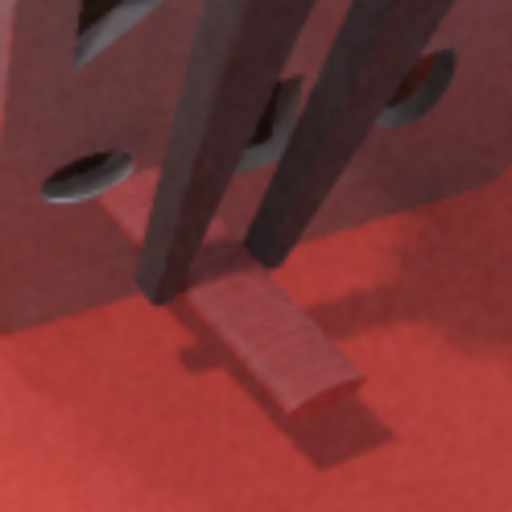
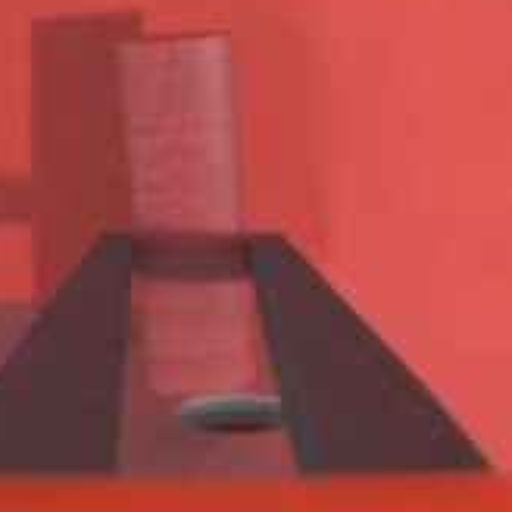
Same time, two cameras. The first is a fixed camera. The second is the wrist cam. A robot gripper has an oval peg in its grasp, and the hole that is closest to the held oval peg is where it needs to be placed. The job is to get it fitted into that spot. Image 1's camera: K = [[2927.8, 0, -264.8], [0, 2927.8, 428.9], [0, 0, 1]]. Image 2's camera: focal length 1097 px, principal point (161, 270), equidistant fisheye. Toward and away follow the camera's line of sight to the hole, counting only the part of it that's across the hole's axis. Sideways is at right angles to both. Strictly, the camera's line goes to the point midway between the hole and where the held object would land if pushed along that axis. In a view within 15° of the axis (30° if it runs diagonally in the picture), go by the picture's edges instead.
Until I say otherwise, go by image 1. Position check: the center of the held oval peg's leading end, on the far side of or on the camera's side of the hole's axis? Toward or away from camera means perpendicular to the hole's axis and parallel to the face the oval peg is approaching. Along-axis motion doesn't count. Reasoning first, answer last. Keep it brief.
Image 1: tip at (135, 185), hole at (88, 176)
Image 2: tip at (201, 385), hole at (237, 413)
Let g be the gap along the axis, d the offset away from image 1's camera, and s the offset downward in image 1
s ≈ -4.2 mm
In image 1 it looks 6.4 mm out along the axis: 0.75 g + 0.66 d = 6.4
In image 2 it looks -5.5 mm across the axis (right is positive): -0.73 d + 0.69 s = -5.5
Solving: g = 5.4 mm, d = 3.6 mm
So: far side
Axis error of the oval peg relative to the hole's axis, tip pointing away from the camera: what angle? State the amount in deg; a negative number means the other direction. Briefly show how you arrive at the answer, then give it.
If it were straight, the oval peg would be seen about 50° from end-on
It's seen about 61° from end-on
Its tail end leans 61 - 50 = 11° away from the camera, so its tip points towards the camera
So: -11
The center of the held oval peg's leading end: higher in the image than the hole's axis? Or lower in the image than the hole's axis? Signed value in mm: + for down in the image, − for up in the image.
-4.2
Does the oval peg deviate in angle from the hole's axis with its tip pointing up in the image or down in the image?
up
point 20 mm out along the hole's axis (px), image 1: (157, 241)
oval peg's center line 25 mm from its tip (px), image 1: (227, 286)
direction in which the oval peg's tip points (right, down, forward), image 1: [-0.52, -0.69, 0.50]
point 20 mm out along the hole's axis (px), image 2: (243, 303)
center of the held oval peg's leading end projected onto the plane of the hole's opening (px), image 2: (200, 413)
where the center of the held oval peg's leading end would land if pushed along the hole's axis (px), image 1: (117, 168)
